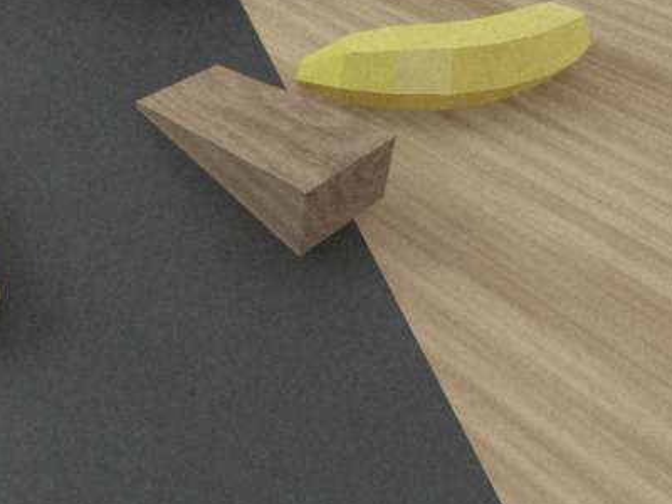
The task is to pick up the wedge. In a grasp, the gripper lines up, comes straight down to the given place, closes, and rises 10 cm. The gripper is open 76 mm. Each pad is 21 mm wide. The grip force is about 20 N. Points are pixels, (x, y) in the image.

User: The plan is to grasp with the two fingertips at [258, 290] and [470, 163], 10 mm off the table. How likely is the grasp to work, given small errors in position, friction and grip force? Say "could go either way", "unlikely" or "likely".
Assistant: could go either way
